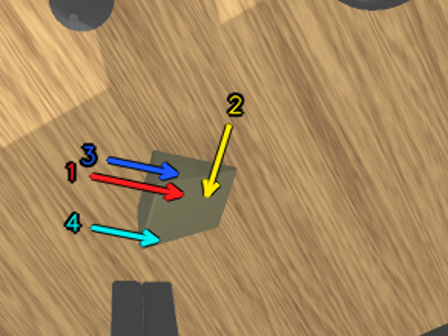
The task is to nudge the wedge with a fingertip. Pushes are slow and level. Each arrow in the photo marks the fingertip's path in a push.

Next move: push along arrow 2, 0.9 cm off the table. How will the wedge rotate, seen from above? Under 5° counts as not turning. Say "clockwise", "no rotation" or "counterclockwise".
clockwise
